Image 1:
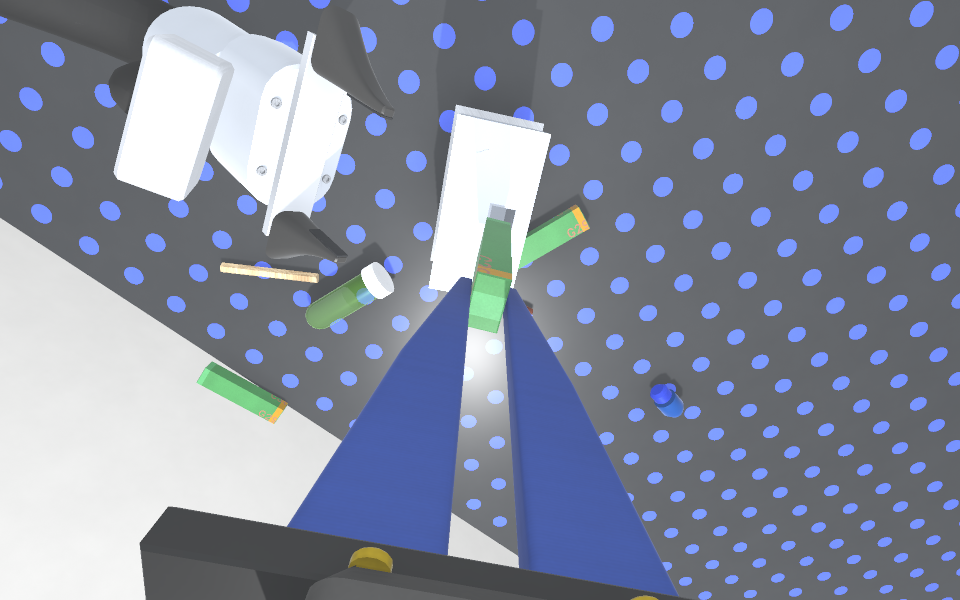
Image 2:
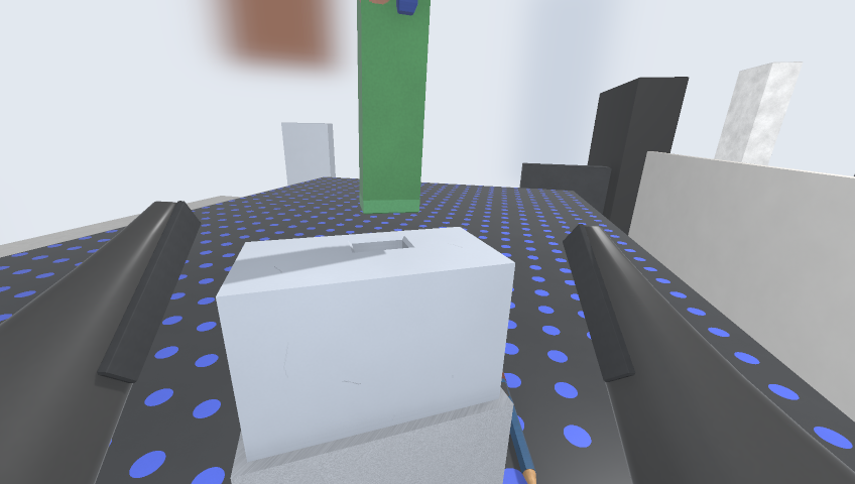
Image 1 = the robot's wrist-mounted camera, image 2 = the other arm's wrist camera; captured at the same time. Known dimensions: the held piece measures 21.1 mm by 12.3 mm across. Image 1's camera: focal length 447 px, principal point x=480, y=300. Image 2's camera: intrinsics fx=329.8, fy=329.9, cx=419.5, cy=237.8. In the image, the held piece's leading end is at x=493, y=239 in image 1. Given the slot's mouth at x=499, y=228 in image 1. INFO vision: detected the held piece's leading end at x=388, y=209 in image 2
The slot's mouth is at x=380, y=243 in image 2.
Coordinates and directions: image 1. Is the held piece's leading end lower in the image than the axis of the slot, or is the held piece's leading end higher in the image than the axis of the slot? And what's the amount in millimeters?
2.2 mm lower

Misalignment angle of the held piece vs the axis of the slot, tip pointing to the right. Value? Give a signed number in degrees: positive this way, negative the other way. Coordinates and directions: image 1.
4

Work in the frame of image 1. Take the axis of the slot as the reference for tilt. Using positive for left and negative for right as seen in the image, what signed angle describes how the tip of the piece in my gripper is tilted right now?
-4°

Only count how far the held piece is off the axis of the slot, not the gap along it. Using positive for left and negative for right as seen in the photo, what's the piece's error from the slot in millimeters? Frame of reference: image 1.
+3.8 mm

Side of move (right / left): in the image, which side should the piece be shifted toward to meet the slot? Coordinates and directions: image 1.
Right

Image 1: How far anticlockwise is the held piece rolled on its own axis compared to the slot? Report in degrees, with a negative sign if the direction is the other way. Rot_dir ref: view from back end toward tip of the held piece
-2

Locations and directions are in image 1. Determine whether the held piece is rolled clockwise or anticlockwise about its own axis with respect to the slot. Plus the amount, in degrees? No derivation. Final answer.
2° clockwise
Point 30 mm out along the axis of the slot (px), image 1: x=502, y=243
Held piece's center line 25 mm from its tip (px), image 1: x=492, y=253
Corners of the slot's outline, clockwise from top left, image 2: x=351, y=240, x=402, y=236, x=410, y=246, x=355, y=251
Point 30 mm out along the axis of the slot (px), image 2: x=379, y=168
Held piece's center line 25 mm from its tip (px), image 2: x=390, y=142
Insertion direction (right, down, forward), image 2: [-0.02, 0.95, 0.31]
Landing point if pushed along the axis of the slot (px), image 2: x=389, y=245
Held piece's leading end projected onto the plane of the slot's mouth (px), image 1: x=492, y=232
